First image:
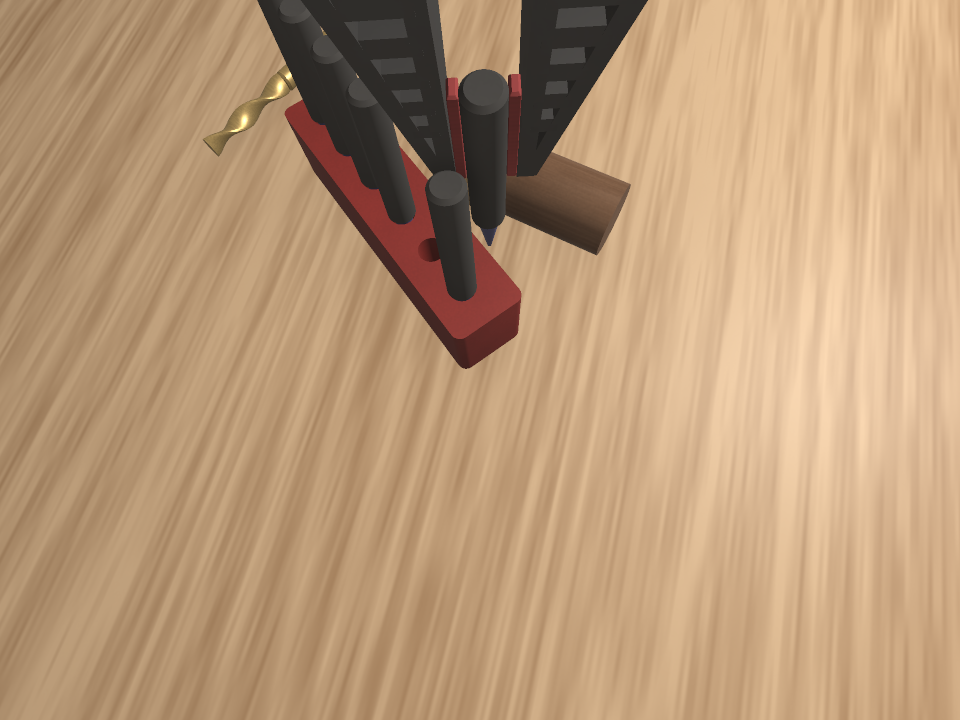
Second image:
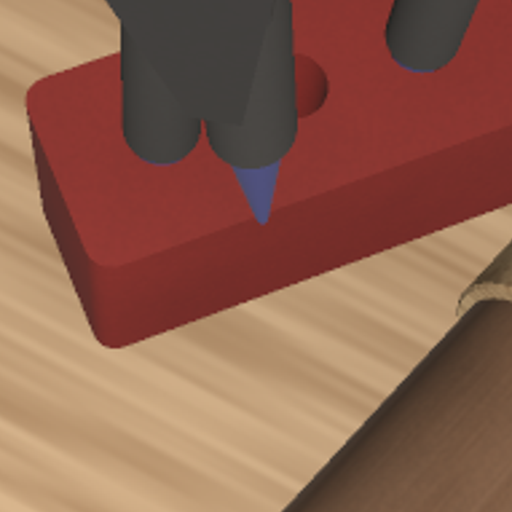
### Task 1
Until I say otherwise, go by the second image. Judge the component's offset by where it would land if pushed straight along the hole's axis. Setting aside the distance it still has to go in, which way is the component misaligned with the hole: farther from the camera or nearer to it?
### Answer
Nearer
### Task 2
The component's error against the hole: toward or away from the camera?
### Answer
Toward
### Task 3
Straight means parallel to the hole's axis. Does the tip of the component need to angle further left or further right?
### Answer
Further left
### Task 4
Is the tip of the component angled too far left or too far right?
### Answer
Too far right
